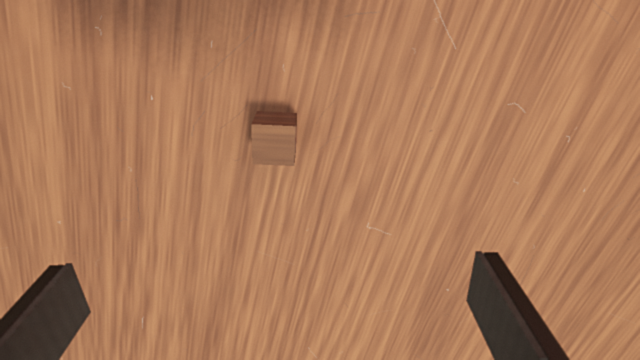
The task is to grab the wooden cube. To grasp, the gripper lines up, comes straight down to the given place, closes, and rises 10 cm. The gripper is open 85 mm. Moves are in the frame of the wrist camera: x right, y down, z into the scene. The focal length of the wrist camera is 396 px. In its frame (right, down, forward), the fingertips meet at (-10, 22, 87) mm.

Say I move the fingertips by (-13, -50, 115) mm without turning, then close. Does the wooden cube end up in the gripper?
Yes
